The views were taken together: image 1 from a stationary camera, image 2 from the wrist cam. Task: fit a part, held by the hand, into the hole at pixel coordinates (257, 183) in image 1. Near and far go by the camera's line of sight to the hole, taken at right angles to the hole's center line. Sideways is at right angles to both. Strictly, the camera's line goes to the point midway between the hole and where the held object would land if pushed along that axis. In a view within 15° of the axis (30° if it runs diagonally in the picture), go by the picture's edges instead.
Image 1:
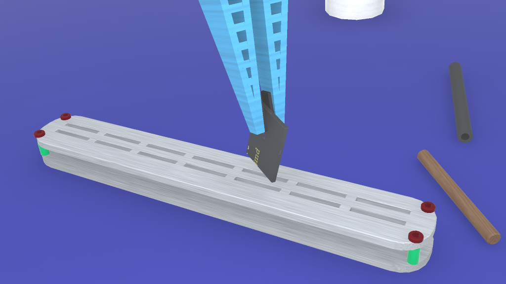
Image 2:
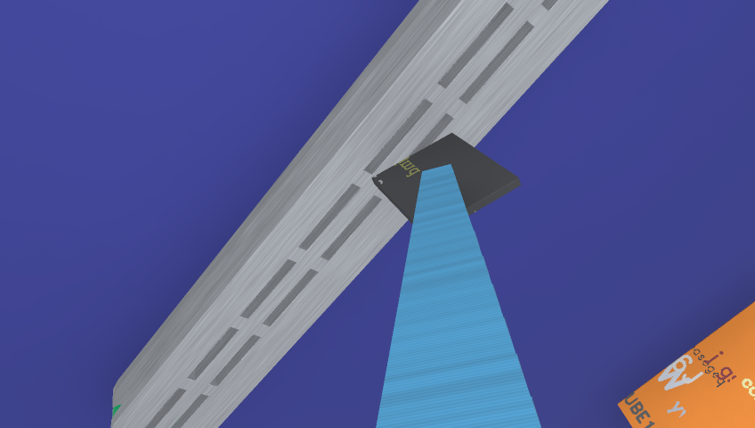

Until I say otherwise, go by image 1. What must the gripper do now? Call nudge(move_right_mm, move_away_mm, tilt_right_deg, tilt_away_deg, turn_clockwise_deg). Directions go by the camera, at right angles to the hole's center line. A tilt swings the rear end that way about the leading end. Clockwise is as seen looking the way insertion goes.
nudge(-2.0, -4.3, -12, 5, -31)
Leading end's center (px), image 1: [260, 167]
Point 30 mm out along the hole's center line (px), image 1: [253, 131]
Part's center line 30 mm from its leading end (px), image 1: [271, 116]
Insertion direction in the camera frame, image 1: [0.06, 0.84, 0.53]
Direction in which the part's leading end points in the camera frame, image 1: [-0.16, 0.79, 0.59]
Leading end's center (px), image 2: [413, 158]
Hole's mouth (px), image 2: [419, 151]
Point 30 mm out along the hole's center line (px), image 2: [458, 219]
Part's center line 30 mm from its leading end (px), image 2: [469, 205]
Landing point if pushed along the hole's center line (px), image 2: [405, 144]
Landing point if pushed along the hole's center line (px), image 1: [260, 178]
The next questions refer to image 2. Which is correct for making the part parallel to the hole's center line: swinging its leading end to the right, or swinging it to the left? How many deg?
Right, 11.1 degrees
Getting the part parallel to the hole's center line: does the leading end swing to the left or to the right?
Right
